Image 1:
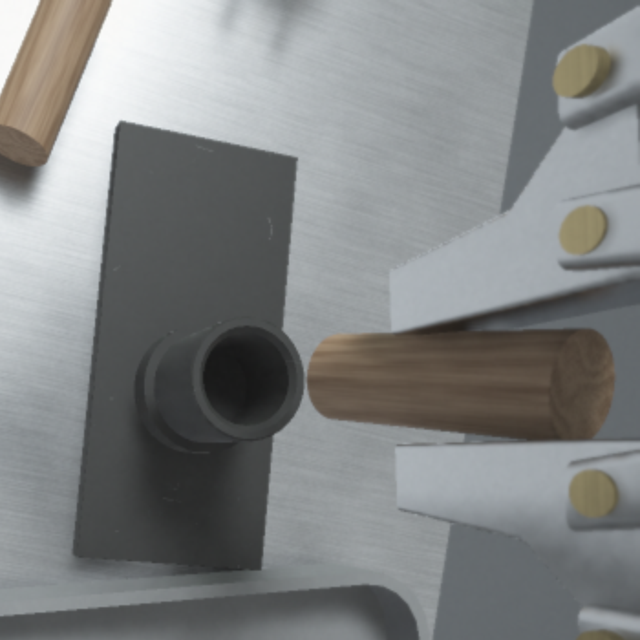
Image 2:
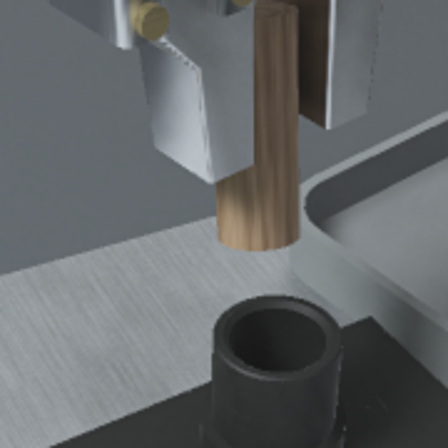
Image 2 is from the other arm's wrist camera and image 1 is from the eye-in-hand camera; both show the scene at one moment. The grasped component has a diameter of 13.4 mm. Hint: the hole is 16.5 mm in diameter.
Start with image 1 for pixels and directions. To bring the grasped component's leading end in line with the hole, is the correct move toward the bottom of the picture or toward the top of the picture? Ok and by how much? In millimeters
Up, 2.6 mm
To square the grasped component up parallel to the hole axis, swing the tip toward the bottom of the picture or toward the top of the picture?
Down
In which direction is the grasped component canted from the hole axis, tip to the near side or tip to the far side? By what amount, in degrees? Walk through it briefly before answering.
Tip at [337, 376]
30 mm back along its center line: [533, 385]
If it were straight, that would be at [487, 350]
The difference has a component of 48.7 px to the far side
At about 7.05 px/mm, that's 48.7 / 7.05 = 6.9 mm
Its back end leans asin(6.9 / 30) = 13° that way, so its tip points to the near side
=> Near side, 13 deg
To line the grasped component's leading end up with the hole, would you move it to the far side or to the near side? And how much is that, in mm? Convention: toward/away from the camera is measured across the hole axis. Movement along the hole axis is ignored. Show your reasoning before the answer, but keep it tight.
Image 1: tip at [337, 376], hole at [249, 378]
Image 2: tip at [259, 236], hole at [278, 335]
Let g be the gap along the axis, d the offset away from image 1's camera, and s the offset downward in image 1
s ≈ 2.6 mm
In image 1 it looks 13.2 mm out along the axis: 0.46 g + 0.89 d - 0.02 s = 13.2
In image 2 it looks 15.7 mm out along the axis: 0.76 g + 0.39 d + 0.52 s = 15.7
Solving: g = 15.3 mm, d = 7.0 mm
=> Near side, 7.0 mm
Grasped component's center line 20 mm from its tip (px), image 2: [255, 112]
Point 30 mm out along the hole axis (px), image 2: [287, 183]
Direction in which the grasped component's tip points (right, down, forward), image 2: [0.02, 0.86, 0.51]
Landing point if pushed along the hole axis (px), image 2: [255, 309]
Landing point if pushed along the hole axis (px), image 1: [287, 385]
